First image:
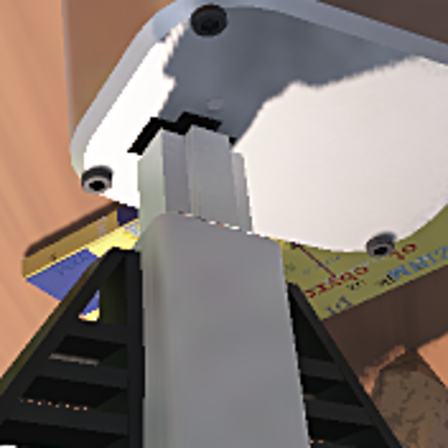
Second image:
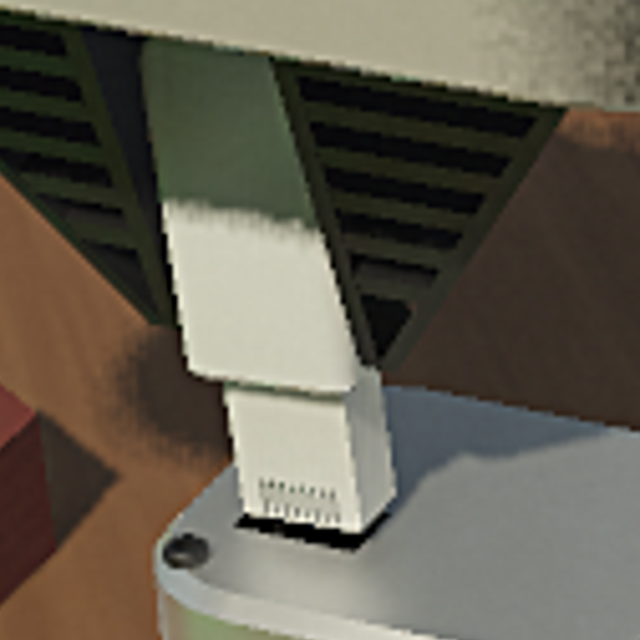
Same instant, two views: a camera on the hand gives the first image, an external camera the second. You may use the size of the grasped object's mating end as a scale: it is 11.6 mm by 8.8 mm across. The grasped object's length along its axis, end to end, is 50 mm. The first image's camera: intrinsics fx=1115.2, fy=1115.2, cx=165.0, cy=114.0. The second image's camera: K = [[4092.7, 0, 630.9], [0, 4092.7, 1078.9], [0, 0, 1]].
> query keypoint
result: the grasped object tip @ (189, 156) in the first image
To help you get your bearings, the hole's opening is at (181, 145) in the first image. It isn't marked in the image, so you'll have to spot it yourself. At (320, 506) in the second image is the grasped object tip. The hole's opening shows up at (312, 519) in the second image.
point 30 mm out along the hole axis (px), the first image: (213, 356)
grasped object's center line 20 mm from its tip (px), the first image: (201, 289)
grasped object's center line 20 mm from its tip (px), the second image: (290, 300)
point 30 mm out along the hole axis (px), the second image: (285, 210)
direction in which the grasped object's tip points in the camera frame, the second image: [0.08, 0.79, 0.61]
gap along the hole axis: 1.6 mm
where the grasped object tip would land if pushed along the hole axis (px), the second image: (322, 521)
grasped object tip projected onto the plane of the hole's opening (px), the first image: (188, 147)

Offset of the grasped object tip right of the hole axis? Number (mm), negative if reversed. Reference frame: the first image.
+0.8

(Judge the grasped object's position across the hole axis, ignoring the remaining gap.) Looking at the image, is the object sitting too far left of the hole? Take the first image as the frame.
No

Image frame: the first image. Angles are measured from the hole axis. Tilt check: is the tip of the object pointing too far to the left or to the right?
right

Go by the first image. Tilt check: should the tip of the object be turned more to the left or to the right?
left

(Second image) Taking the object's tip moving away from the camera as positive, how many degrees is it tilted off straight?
-2°

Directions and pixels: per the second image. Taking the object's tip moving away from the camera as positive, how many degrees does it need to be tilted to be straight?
2°
